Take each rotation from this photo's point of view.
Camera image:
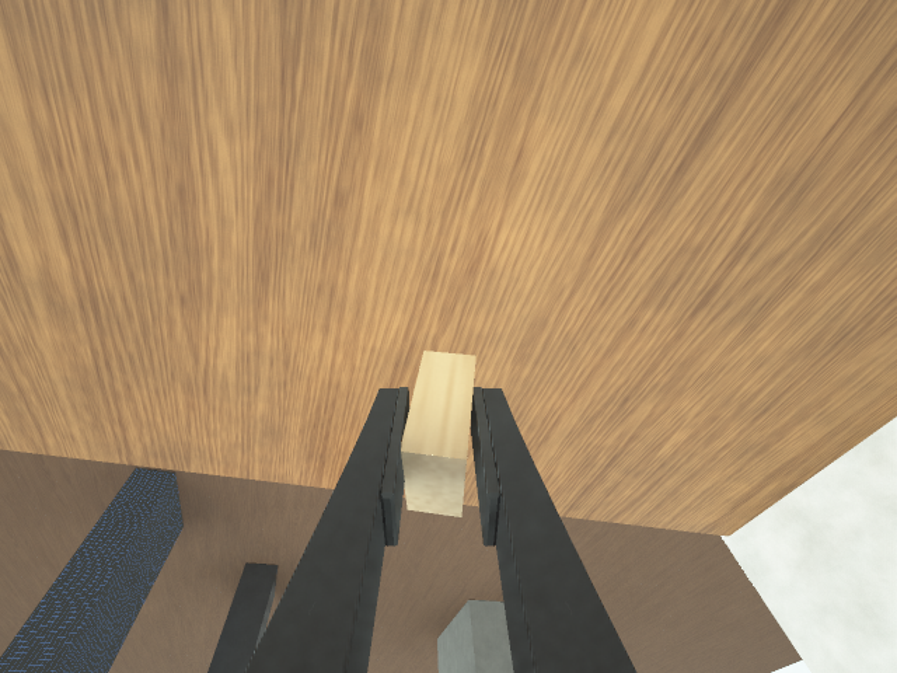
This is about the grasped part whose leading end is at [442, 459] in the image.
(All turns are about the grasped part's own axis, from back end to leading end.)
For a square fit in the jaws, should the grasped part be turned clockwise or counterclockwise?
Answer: Counterclockwise
